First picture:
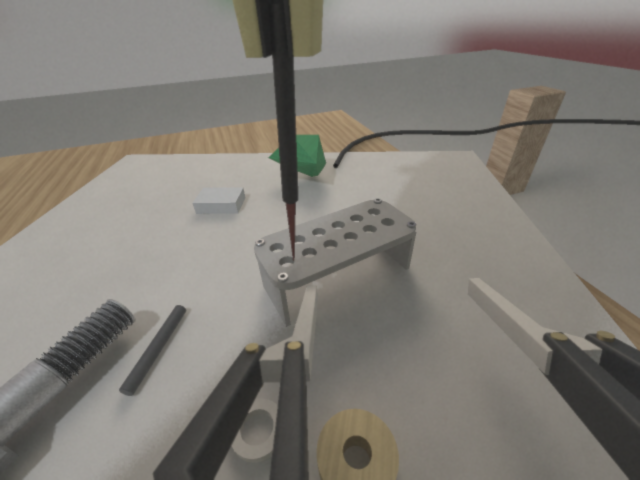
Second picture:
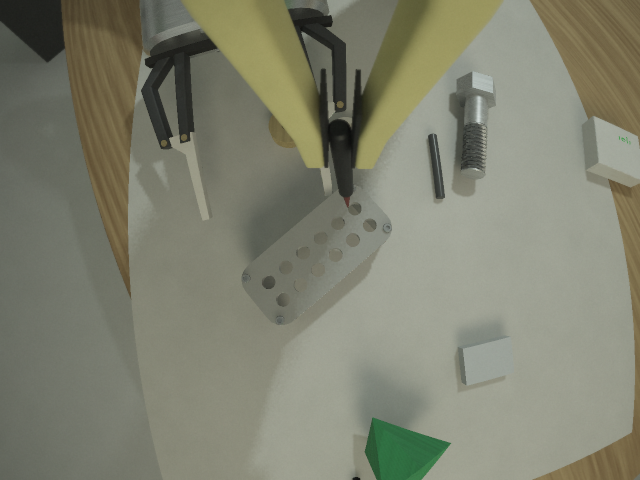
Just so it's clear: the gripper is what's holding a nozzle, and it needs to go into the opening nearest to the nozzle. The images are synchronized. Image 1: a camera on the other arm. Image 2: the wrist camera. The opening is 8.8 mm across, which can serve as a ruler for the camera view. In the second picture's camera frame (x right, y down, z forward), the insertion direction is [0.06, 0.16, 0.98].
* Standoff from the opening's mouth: 2.1 mm
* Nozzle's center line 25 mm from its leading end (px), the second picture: [346, 196]
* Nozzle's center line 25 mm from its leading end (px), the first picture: [291, 222]
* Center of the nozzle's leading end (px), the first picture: [293, 260]
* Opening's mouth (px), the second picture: [354, 208]

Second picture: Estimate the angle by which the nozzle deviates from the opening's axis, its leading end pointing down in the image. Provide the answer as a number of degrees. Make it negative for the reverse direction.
-2

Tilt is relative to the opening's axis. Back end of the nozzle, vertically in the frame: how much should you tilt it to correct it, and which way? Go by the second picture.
2°, up
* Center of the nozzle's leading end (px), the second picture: [347, 206]
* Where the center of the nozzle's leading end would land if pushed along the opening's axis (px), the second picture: [347, 207]
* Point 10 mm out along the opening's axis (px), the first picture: [284, 247]

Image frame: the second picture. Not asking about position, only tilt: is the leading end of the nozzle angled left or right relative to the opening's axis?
Right

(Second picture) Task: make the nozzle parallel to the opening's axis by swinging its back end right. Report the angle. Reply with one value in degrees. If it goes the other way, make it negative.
+3
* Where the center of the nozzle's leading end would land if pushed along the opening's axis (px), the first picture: [294, 263]
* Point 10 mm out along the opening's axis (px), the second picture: [355, 204]
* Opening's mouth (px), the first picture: [286, 261]

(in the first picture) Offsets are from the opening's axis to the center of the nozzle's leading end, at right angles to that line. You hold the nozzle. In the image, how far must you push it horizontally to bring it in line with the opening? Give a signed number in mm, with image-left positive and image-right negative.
+3.9 mm
